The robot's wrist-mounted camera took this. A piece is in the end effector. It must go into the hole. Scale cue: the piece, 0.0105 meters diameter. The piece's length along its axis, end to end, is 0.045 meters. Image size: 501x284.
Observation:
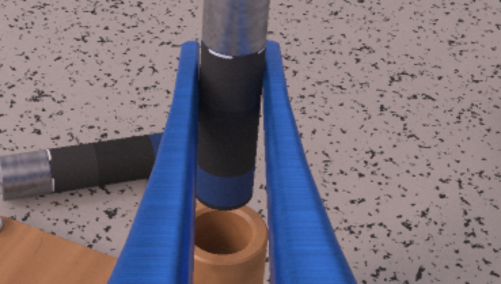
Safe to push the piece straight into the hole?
Yes. It's lined up and straight, so push it straight in.
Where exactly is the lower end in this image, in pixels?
(223, 192)
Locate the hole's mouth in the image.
(221, 229)
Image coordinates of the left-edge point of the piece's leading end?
(194, 190)
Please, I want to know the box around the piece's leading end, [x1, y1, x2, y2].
[194, 173, 251, 211]
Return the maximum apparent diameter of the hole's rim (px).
64
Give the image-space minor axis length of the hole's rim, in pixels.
44
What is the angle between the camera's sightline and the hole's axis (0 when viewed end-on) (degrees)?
47.1
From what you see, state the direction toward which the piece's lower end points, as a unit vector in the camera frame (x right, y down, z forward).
[-0.05, 0.85, 0.52]
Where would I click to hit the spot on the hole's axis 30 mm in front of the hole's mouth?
(230, 94)
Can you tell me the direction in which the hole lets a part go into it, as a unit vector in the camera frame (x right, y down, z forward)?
[-0.05, 0.85, 0.52]
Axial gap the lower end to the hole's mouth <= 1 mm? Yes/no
No
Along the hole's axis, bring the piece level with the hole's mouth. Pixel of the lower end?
(220, 227)
